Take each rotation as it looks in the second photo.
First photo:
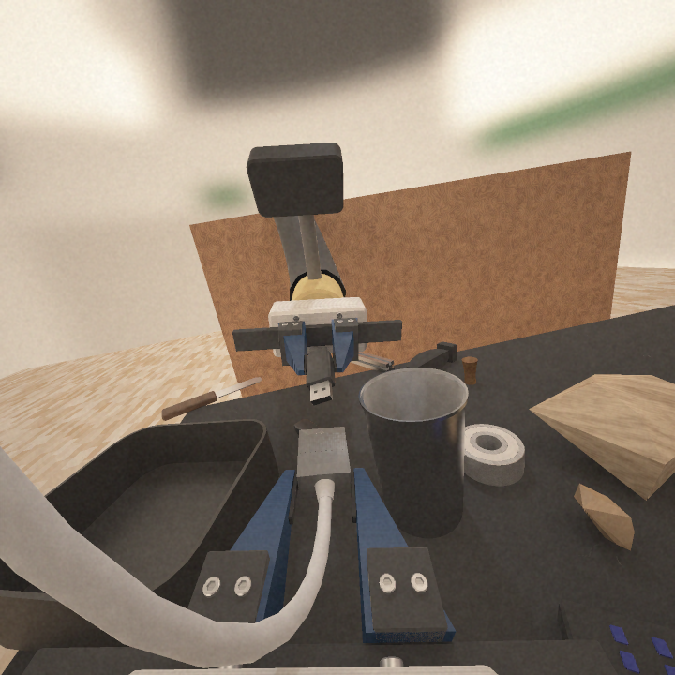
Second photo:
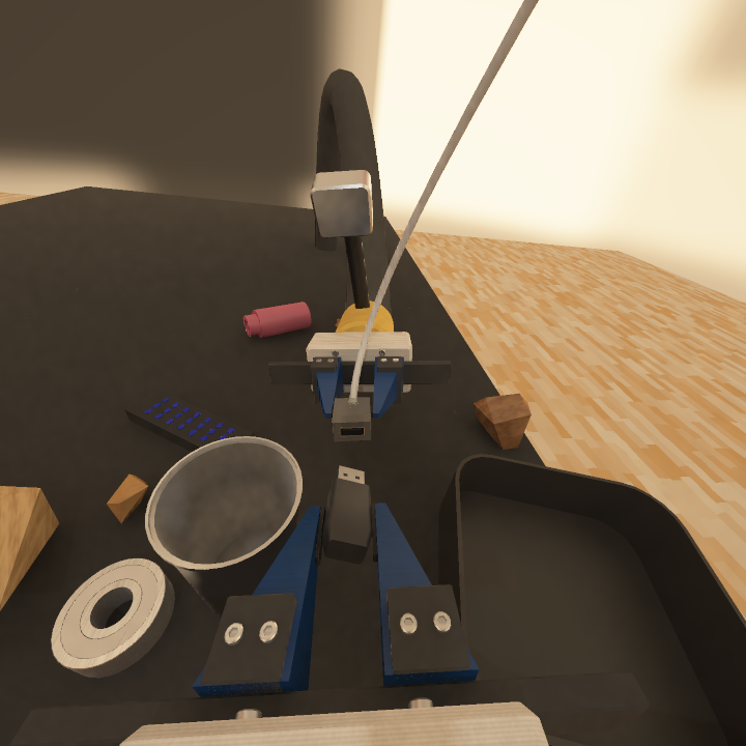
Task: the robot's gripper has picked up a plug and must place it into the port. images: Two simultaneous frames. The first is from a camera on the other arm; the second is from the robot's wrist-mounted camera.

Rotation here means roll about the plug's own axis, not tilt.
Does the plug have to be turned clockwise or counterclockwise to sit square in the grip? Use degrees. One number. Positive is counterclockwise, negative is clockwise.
19
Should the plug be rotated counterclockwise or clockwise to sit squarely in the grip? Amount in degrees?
19° counterclockwise
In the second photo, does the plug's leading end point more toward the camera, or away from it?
Away
